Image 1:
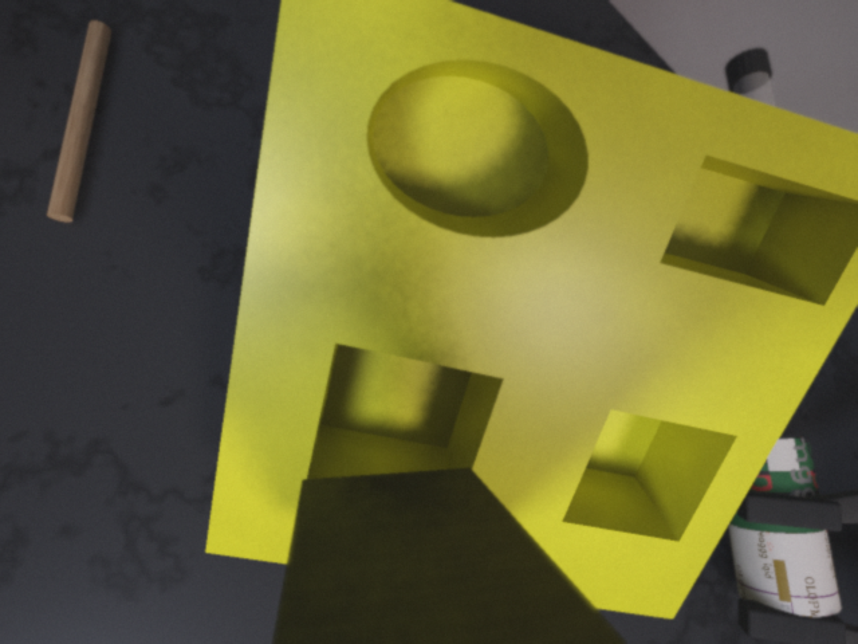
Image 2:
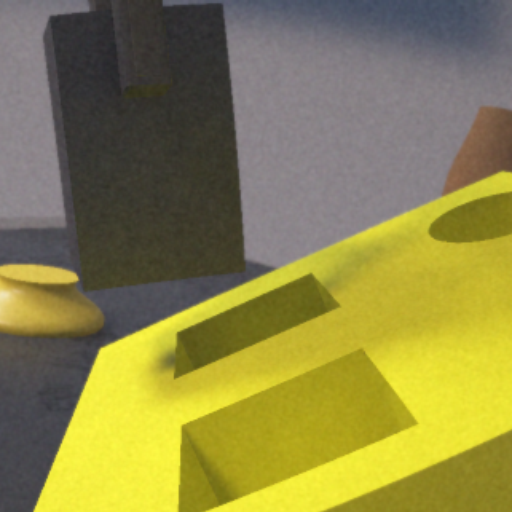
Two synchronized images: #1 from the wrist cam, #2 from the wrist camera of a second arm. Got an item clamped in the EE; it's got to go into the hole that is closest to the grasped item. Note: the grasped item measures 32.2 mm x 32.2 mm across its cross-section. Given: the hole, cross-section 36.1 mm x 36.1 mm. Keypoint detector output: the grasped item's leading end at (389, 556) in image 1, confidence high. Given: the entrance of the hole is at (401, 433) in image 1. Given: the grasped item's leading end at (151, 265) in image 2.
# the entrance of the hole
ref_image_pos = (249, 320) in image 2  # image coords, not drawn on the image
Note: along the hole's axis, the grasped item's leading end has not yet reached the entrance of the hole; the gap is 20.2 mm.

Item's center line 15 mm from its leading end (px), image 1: (400, 602)
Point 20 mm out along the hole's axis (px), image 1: (402, 496)
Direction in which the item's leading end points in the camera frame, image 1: [-0.19, -0.02, 0.98]
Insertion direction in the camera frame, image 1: [-0.06, -0.36, 0.93]
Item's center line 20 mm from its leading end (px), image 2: (142, 172)
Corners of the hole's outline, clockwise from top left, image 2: (176, 332), (311, 272), (341, 306), (173, 379)
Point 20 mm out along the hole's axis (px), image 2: (211, 237)
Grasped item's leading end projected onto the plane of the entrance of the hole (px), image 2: (191, 347)
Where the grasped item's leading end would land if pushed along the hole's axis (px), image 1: (390, 486)

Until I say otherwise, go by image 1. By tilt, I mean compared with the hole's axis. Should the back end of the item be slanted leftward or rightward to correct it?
It should be slanted leftward.

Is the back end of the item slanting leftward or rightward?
It slants rightward.

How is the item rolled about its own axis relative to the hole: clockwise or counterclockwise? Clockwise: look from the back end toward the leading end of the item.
Counterclockwise

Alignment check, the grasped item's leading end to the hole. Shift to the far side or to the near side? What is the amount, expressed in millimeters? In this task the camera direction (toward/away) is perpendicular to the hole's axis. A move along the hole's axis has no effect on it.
Near side, 14.0 mm

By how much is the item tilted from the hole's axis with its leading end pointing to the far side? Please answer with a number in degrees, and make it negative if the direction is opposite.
20

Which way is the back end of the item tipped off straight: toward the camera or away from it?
The back end is tipped toward the camera.

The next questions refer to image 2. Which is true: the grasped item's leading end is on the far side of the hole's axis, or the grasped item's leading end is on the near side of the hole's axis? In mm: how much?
Far side, 0.1 mm
